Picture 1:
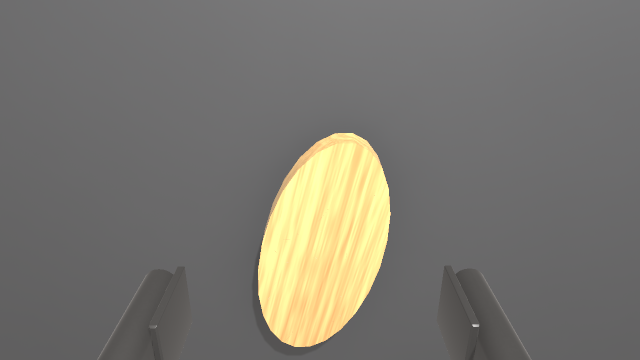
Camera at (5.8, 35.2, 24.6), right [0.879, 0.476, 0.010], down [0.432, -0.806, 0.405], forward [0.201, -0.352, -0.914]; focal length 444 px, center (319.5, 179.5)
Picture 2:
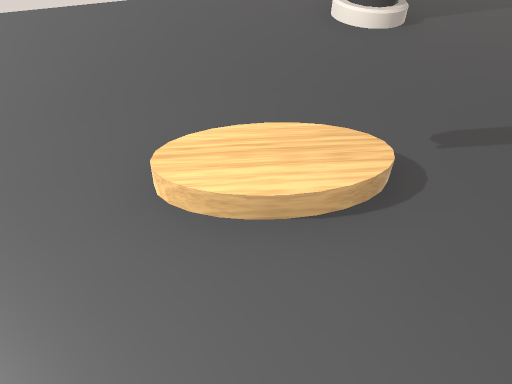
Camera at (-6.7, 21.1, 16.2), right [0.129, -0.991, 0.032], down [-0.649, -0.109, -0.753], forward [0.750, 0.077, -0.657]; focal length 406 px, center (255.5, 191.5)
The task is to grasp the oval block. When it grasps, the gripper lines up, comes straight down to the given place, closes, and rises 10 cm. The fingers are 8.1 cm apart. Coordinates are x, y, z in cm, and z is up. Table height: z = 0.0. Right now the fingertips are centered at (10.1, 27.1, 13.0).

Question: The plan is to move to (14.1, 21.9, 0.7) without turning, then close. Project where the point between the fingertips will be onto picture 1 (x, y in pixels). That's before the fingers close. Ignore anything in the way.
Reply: (332, 252)

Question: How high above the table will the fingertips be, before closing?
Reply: 0.7 cm

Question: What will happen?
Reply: A finger hits the oval block on the way in.

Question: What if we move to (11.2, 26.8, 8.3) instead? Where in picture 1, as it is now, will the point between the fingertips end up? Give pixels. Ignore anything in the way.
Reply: (334, 239)

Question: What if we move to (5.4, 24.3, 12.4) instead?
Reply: (153, 290)

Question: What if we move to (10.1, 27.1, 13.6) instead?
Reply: (314, 306)

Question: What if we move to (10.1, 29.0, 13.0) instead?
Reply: (343, 250)
